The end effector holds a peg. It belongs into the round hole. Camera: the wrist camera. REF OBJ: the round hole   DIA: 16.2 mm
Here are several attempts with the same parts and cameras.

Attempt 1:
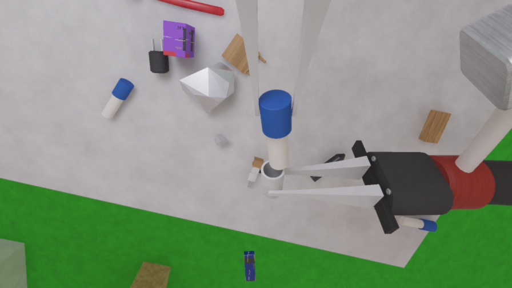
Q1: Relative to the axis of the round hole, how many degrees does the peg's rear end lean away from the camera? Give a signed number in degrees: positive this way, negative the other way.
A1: 2
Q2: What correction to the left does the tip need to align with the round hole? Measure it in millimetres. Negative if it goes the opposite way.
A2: 4.6
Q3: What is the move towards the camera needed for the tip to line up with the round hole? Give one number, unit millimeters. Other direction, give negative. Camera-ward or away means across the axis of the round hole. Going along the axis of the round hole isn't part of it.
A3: 4.7
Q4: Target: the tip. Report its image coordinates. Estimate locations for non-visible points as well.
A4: (279, 163)
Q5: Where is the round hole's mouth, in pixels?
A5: (272, 169)
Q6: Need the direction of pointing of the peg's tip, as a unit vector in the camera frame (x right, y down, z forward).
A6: [0.11, 0.67, 0.73]

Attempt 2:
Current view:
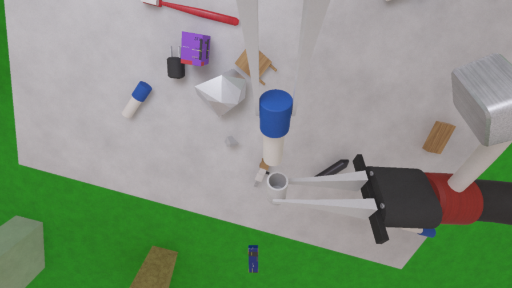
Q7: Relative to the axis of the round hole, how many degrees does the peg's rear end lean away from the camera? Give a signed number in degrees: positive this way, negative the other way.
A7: 0
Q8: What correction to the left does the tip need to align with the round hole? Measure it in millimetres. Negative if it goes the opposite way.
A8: -5.7
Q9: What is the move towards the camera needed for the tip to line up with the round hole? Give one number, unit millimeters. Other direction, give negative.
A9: 4.5
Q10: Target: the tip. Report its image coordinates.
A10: (272, 159)
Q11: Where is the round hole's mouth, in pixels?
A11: (277, 180)
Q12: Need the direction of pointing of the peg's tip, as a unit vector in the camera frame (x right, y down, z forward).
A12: [0.02, 0.62, 0.79]

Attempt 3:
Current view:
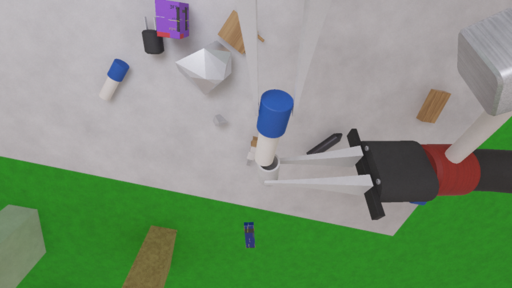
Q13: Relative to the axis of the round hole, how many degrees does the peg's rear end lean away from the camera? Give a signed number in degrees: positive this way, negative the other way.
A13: 6
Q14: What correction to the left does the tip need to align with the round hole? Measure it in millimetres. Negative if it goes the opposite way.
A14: -4.2
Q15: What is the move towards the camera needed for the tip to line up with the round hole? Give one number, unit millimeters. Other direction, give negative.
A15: -1.1
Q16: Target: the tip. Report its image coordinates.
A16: (263, 159)
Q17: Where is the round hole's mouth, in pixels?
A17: (268, 161)
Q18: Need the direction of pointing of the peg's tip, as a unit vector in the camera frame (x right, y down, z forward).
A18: [-0.11, 0.62, 0.78]

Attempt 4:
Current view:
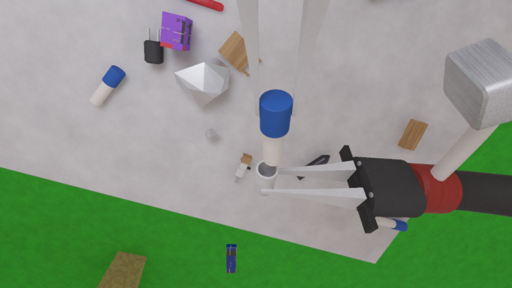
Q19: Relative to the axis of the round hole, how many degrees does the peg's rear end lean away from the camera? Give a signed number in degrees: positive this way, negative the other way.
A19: -2
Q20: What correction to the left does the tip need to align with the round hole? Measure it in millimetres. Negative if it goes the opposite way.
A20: 2.8
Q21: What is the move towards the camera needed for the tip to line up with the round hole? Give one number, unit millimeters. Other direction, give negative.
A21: 3.4
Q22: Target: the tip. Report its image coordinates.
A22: (272, 159)
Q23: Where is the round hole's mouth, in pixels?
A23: (267, 169)
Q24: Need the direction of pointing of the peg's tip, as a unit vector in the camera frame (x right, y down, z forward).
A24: [0.02, 0.62, 0.79]

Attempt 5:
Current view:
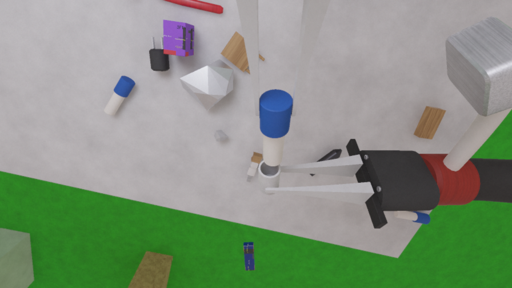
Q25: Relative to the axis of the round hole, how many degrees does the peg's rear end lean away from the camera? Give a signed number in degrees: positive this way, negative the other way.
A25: 0
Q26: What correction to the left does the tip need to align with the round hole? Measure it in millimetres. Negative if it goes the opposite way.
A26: 2.3
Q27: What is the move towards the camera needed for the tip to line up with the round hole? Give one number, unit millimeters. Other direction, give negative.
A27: 1.9
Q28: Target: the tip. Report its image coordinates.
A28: (272, 159)
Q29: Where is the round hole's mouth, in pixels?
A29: (269, 168)
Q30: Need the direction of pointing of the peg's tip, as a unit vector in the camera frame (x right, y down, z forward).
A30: [0.02, 0.62, 0.79]
